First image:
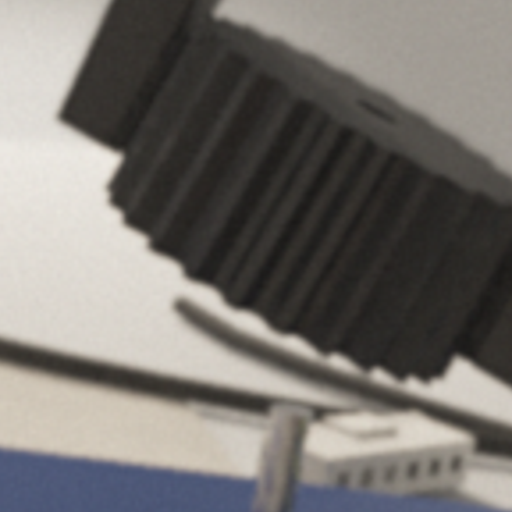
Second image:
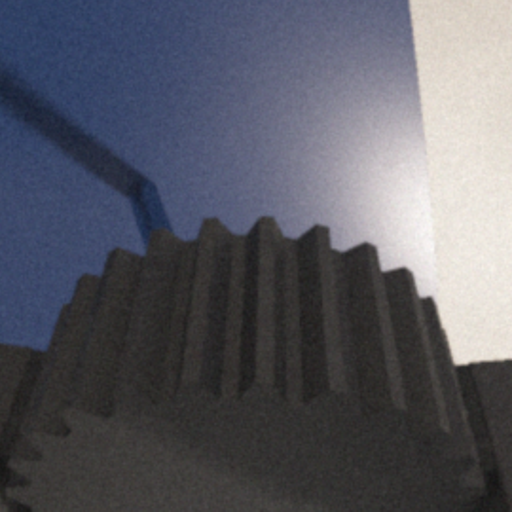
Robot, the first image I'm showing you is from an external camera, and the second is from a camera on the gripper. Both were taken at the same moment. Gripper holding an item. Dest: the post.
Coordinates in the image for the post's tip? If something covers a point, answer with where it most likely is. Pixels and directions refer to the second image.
(181, 298)
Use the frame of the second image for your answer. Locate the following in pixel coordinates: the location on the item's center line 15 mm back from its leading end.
(246, 464)
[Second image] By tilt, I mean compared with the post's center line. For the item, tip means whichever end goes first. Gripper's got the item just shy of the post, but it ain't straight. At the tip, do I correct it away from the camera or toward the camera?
Toward
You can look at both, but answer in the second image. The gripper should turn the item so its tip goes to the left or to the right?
So the tip goes to the left.
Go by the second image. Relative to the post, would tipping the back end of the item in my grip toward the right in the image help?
Yes
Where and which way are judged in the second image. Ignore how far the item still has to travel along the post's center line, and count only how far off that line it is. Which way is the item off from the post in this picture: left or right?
right
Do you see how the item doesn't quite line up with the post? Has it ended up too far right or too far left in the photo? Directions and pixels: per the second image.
It's ended up too far right.
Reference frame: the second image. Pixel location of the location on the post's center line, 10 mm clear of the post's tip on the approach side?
(200, 348)
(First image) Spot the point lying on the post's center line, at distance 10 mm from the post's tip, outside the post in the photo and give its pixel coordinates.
(308, 329)
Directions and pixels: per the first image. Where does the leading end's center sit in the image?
(278, 278)
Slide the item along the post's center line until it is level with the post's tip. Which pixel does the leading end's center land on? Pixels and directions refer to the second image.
(215, 291)
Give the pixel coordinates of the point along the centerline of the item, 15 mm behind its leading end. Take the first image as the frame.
(339, 173)
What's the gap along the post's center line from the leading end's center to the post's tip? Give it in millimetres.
15.5 mm
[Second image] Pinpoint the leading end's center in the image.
(250, 369)
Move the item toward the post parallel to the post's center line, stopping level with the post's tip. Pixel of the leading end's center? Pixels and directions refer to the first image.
(254, 402)
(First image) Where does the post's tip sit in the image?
(292, 409)
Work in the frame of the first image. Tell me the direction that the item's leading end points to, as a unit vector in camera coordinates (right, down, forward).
[-0.51, 0.86, -0.01]
